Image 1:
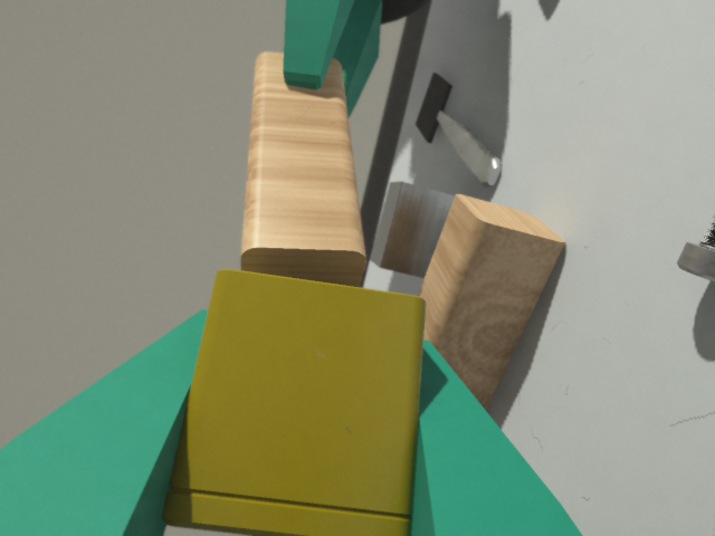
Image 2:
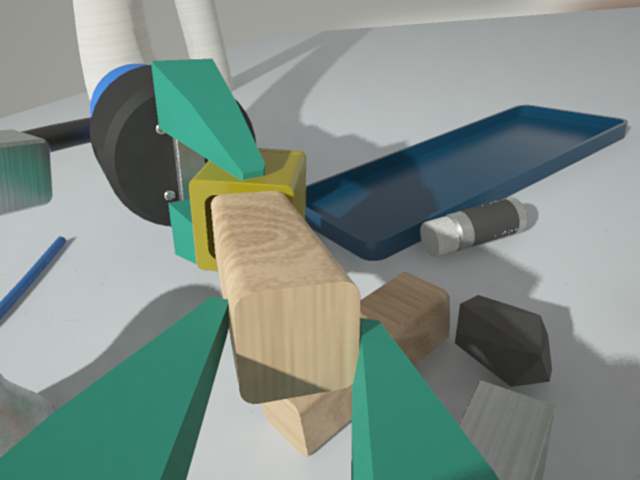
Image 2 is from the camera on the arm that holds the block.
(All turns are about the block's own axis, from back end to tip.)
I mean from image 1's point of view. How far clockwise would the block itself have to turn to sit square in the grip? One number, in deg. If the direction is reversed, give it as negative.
-9.1
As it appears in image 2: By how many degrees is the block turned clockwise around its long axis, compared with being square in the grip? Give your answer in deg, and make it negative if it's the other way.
-9.1
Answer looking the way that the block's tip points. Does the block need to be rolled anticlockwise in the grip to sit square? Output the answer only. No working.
no
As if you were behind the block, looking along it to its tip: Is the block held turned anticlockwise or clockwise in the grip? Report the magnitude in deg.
anticlockwise, 9.1°
